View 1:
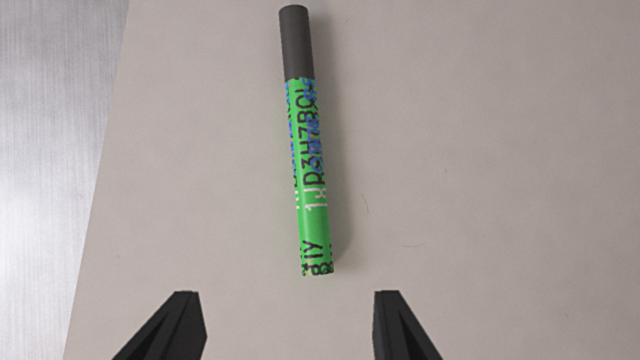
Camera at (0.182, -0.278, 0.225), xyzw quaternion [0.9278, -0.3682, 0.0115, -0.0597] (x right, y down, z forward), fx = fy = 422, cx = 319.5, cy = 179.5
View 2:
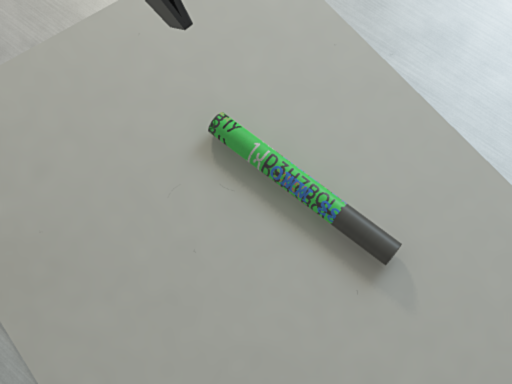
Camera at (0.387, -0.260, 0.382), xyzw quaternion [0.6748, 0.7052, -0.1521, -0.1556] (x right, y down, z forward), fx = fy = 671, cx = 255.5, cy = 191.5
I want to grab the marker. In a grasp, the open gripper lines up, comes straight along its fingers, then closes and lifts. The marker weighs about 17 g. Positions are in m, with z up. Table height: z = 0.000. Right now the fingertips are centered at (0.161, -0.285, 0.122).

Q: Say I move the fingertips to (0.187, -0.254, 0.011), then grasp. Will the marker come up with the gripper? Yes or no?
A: Yes

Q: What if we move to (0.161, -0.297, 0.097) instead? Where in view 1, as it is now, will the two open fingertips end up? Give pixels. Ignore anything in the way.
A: (256, 328) and (392, 327)

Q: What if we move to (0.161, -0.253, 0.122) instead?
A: (117, 215) and (280, 213)
